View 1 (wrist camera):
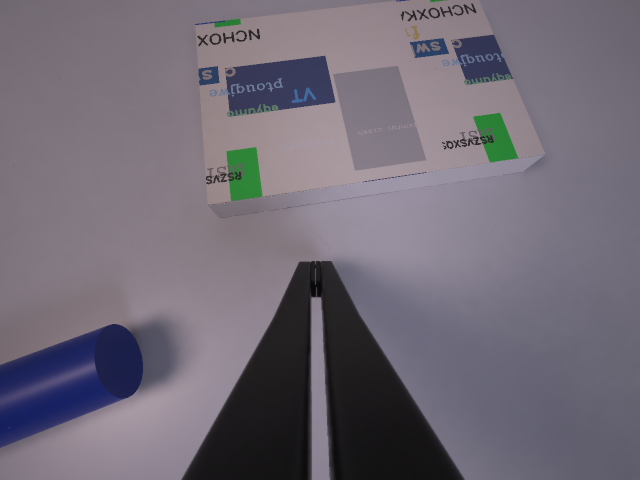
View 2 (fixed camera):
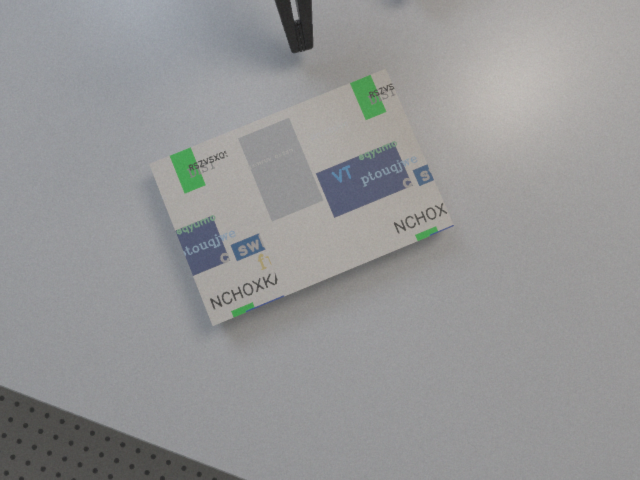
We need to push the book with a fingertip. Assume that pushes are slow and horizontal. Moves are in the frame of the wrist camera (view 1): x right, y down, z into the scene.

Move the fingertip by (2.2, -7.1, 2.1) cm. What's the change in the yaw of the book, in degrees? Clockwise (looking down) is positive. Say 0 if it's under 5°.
0
